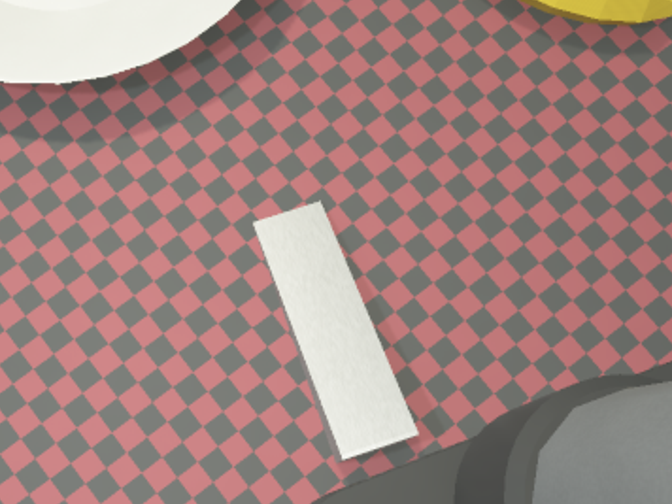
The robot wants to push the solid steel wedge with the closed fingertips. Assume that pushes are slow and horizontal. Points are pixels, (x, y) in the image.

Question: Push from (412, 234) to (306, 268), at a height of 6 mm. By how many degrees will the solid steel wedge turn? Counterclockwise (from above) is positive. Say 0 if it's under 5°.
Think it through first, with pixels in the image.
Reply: In the image, it goes mostly left.
The center of mass is at (341, 357).
The push's line passes above the center of mass.
Pushing left, above the center of mass, turns it counterclockwise.
Answer: 18
